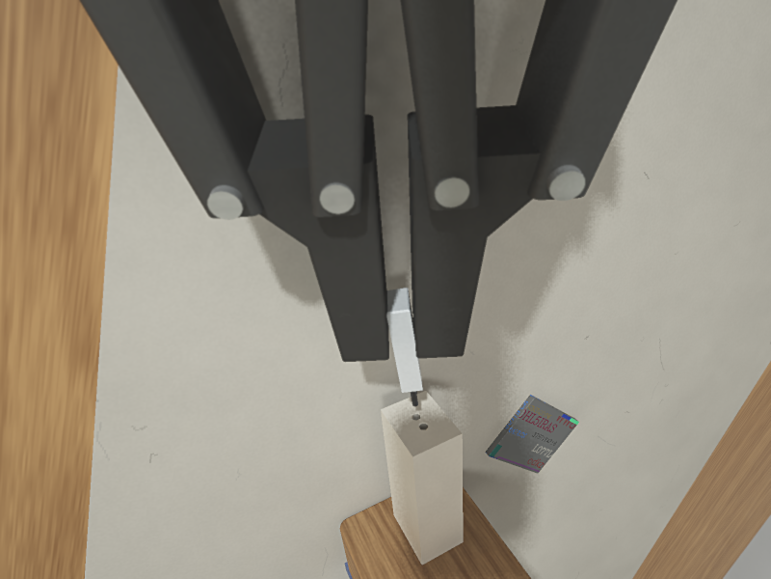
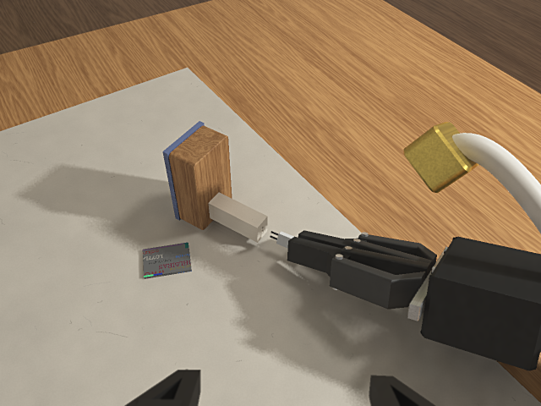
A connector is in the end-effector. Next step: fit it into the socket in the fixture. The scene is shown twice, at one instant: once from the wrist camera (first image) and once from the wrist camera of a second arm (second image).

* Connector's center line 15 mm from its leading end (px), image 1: (406, 348)
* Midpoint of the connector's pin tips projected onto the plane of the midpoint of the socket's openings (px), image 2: (262, 230)
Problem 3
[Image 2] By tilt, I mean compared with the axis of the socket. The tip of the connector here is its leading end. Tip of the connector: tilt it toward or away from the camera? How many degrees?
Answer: Away, 2°
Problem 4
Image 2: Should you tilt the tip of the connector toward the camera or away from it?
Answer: away
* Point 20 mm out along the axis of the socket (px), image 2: (287, 241)
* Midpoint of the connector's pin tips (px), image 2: (270, 234)
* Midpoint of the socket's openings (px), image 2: (262, 229)
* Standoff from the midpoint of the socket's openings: 6.5 mm
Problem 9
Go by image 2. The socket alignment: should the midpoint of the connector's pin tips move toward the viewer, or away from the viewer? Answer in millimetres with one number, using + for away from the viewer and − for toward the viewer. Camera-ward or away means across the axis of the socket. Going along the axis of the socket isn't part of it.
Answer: -1.0
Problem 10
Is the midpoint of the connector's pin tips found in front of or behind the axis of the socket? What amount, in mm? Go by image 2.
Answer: 1.0 mm behind
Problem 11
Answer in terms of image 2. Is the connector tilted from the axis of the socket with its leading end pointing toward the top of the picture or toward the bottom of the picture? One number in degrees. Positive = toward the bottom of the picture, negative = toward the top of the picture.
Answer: 4
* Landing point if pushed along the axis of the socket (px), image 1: (416, 419)
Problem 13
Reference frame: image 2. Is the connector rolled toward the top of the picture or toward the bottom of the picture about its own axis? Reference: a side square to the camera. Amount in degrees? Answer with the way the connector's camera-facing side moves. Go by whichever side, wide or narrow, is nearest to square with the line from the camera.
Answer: Hard to tell from this view: somewhere between 22 deg up and 44 deg down. A closer look or another angle would help.
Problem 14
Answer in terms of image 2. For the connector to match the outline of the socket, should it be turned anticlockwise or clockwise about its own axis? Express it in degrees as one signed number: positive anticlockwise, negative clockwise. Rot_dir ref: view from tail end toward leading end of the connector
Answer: 26
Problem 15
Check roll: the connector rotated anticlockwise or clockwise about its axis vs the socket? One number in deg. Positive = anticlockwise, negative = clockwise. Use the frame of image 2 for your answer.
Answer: -26
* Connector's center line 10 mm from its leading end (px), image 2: (283, 239)
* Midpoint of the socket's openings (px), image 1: (419, 421)
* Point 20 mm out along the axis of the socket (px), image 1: (415, 353)
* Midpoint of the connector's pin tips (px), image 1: (414, 398)
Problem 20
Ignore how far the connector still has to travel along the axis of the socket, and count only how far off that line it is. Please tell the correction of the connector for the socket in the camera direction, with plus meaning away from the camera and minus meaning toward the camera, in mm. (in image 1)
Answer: -0.7 mm
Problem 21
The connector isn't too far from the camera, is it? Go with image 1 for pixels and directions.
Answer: Yes, it is.
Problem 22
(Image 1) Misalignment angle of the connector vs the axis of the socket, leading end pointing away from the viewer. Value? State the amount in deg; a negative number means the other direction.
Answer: 3
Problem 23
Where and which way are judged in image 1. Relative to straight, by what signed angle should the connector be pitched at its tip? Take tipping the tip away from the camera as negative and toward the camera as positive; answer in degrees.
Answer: +3°
